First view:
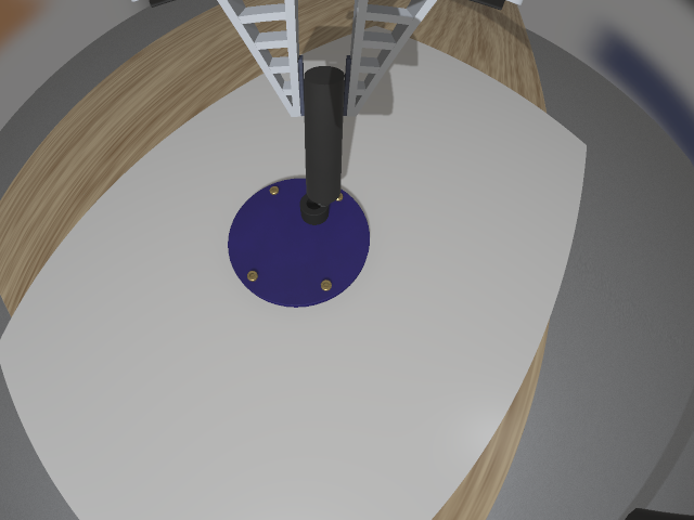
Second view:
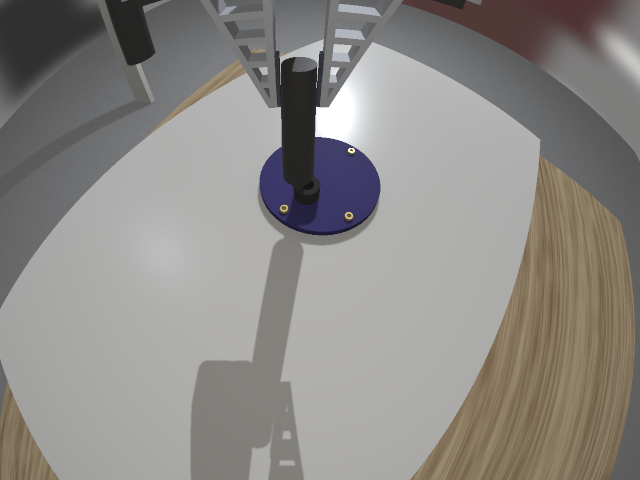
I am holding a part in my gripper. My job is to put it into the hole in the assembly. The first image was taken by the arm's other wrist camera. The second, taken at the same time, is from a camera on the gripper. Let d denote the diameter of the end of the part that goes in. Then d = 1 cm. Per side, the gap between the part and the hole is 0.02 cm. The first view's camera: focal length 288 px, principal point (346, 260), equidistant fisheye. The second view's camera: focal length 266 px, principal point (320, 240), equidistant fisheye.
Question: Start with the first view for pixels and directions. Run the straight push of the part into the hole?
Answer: Not yet. Shift the part 6 mm left. Then push it straight in.
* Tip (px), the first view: (323, 200)
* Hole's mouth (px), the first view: (314, 202)
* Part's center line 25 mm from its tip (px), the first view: (323, 176)
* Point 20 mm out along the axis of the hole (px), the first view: (313, 184)
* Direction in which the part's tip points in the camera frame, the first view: [-0.07, 0.40, 0.92]
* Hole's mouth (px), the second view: (306, 184)
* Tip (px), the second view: (298, 184)
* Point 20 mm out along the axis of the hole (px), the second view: (307, 165)
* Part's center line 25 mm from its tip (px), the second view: (298, 160)
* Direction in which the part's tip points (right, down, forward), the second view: [-0.06, 0.43, 0.90]
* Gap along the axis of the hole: 1 mm
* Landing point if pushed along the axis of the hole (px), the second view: (298, 185)
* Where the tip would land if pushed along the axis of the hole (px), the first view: (323, 201)

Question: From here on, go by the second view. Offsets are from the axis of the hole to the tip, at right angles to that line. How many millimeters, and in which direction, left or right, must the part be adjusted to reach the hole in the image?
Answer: 6 mm, right

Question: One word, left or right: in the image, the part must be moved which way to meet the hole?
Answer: right
